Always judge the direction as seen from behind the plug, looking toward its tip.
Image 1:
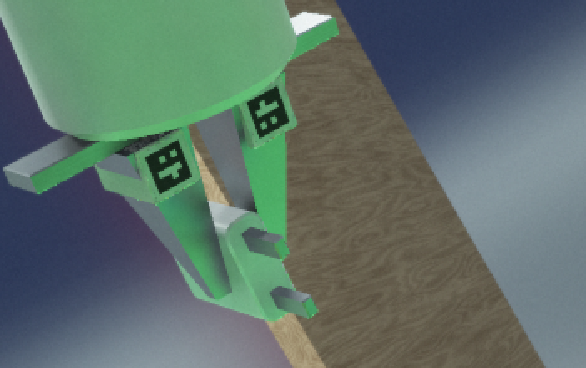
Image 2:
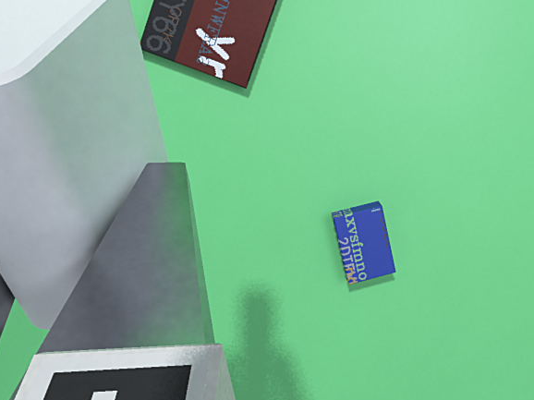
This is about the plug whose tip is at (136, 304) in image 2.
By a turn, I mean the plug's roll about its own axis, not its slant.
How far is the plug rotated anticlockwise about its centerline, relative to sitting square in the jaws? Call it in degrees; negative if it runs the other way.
-4.8
